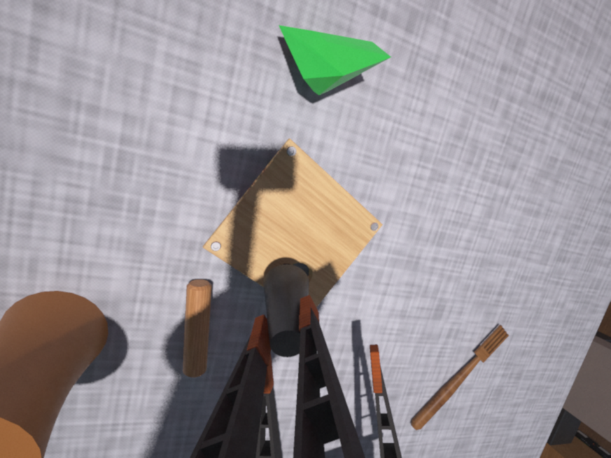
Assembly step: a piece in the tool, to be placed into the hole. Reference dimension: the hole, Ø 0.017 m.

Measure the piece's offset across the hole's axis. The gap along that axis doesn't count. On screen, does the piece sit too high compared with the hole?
Yes

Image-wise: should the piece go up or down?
Down

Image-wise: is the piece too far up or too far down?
Too far up

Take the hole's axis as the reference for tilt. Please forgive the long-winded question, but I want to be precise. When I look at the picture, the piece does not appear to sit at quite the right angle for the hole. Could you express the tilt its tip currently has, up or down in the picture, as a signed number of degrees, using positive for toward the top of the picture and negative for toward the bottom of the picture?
+10°

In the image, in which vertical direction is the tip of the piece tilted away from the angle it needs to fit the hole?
Up

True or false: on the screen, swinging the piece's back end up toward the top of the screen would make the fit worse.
False

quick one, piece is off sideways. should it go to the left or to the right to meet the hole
to the right

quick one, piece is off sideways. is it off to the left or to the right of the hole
to the left

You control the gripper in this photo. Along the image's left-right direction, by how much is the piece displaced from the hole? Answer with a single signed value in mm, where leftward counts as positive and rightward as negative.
+10.6 mm

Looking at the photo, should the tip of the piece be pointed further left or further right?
It should be pointed further left.
